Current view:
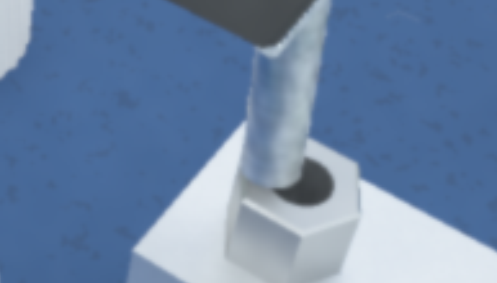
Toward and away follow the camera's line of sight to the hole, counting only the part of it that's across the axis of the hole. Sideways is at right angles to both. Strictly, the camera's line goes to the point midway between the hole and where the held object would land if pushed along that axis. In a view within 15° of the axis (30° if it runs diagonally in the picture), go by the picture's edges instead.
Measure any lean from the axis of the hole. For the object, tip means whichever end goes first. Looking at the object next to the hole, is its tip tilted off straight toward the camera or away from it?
Its tip is tilted off toward the camera.

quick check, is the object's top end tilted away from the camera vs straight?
yes

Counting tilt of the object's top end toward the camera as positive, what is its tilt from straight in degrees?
-7°

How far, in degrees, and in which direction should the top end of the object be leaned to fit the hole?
5° to the right

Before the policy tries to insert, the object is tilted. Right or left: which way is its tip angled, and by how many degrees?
Right, 5 degrees

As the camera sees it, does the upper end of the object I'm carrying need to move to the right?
Yes

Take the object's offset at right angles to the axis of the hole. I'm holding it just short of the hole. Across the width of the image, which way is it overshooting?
To the left.

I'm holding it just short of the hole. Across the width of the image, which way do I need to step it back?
To the right.

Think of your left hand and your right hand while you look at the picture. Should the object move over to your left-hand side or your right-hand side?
It should move over to the right-hand side.
